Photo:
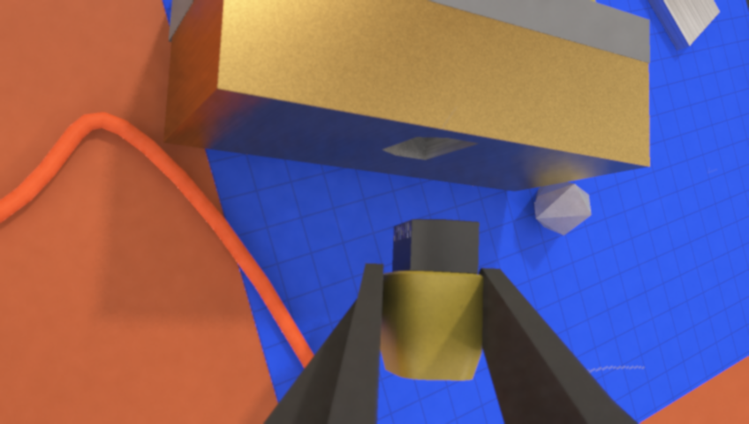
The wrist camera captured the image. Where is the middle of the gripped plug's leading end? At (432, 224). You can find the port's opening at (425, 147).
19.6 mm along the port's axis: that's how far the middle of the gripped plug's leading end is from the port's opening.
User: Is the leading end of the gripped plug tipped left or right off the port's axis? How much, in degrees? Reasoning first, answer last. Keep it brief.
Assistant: Leading end at (432, 224)
30 mm back along its center line: (428, 350)
If it were straight, that would be at (428, 350)
The difference has a component of 0.1 px left
At about 4.25 px/mm, that's 0.1 / 4.25 = 0.0 mm
Its tail end leans asin(0.0 / 30) = 0° that way
Final answer: 0°
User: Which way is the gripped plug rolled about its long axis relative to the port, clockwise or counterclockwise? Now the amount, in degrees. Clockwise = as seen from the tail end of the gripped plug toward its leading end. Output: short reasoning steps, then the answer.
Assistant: Across its leading end, its midline runs from (402, 222) to (461, 226)
Matched to the port, that would run from (405, 221) to (457, 226)
So it's rolled about 15° counterclockwise
Final answer: Counterclockwise, 15°
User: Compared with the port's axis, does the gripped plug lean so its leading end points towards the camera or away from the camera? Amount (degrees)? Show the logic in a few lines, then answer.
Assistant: If it were straight, the gripped plug would be seen about 84° from end-on
It's seen about 84° from end-on
Its tail end leans 84 - 84 = 0°
Final answer: 0°
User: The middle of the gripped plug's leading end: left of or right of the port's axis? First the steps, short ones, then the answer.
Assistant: Leading end at (432, 224), port at (425, 147)
Gap along the axis ≈ 19.6 mm
Pushed straight in, it lands at (434, 145)
Its miss has a component of 9.2 px right
Scale that way ≈ 4.04 px/mm
Offset = 9.2 / 4.04 = 2.3 mm
Final answer: Right
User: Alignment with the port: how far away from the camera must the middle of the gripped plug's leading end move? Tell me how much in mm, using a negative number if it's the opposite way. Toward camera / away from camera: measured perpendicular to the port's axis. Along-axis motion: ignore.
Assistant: 3.3
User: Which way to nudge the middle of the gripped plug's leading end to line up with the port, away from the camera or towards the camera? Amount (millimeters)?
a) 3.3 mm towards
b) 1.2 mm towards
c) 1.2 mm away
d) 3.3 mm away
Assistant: d
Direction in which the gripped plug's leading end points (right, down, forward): [0.04, -0.99, 0.12]
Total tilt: 0°
